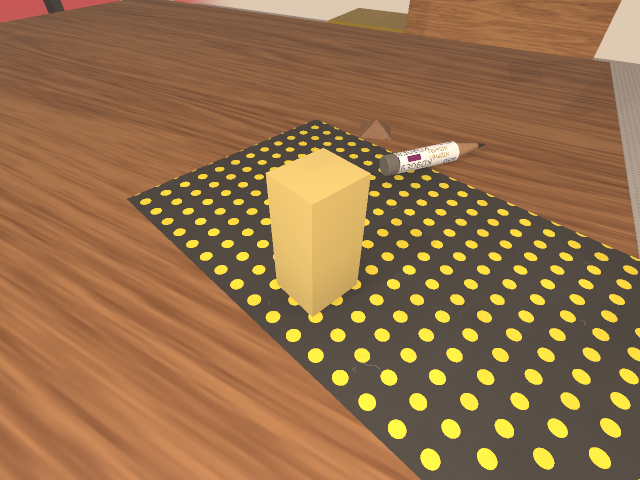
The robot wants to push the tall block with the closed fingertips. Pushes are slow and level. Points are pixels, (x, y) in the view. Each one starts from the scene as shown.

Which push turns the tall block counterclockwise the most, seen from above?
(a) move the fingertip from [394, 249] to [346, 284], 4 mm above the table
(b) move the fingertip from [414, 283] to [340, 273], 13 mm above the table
(b)
